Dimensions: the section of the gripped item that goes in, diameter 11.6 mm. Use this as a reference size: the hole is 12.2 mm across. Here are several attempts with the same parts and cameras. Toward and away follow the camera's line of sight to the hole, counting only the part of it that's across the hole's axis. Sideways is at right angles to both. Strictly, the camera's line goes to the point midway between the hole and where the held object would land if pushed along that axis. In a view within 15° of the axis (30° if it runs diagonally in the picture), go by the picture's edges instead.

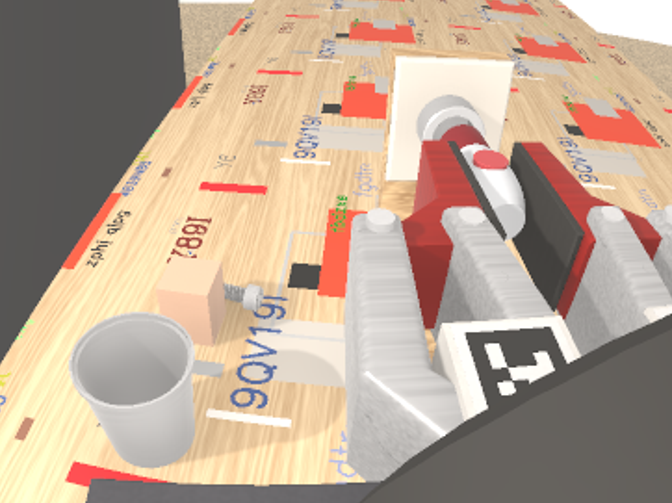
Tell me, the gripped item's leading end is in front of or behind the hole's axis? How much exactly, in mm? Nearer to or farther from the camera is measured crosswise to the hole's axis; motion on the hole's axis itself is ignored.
8 mm in front

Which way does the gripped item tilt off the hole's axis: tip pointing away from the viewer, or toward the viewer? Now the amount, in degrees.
0.0°
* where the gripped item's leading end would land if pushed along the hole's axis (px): [442, 114]

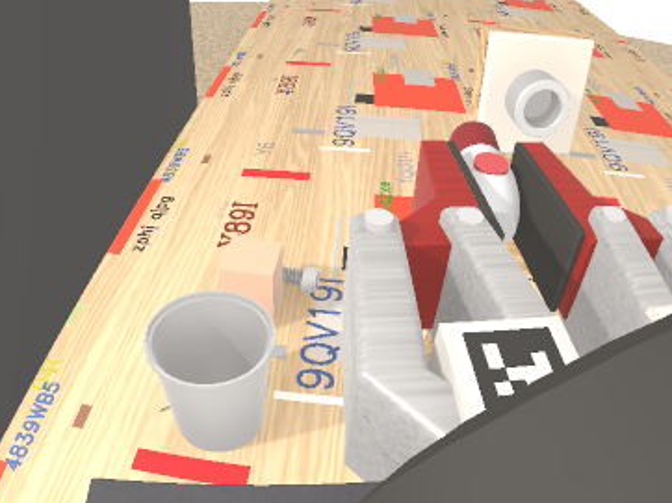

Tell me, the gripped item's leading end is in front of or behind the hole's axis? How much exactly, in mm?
22 mm in front
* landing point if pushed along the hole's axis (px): [448, 103]
